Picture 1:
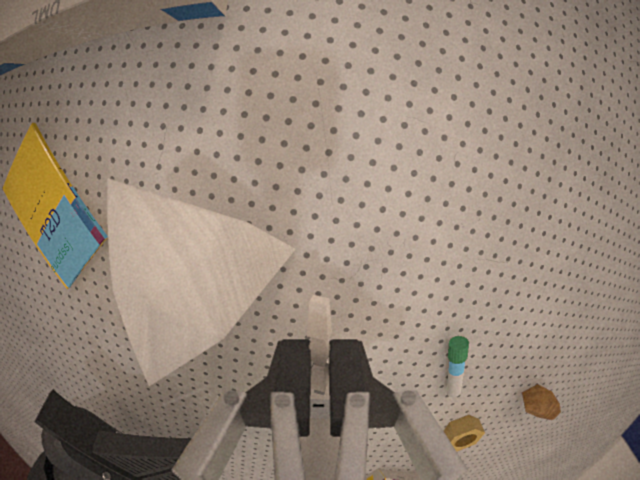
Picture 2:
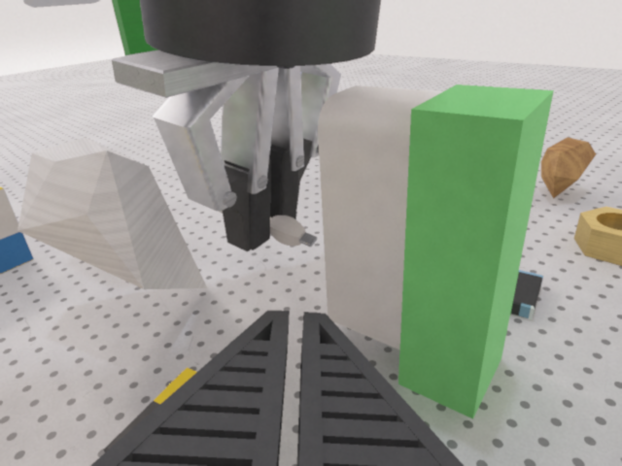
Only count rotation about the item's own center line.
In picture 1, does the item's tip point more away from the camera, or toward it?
Away
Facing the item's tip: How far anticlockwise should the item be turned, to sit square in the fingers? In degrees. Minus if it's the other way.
-18
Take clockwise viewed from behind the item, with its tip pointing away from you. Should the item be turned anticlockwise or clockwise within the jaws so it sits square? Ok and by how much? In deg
18 degrees anticlockwise
